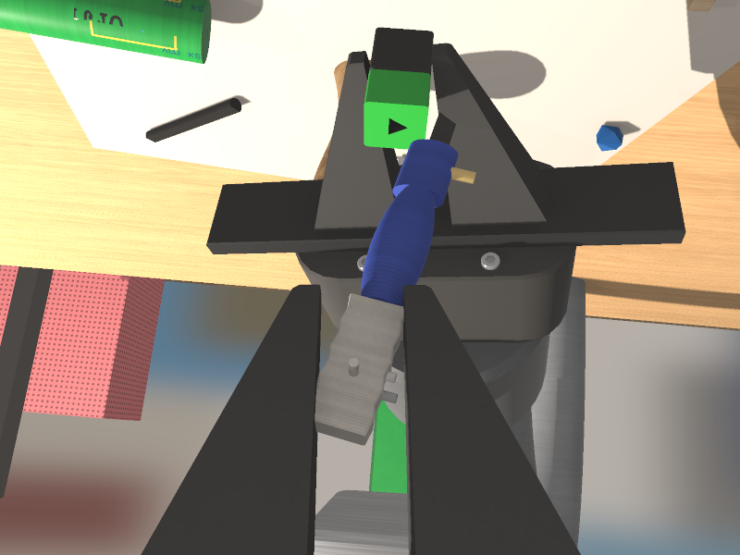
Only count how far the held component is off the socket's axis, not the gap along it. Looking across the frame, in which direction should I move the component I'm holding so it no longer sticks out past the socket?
To the left.
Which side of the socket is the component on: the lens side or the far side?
the lens side
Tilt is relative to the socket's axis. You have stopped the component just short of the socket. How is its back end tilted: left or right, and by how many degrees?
Left, 11°
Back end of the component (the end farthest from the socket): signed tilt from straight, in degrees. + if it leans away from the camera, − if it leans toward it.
-4°
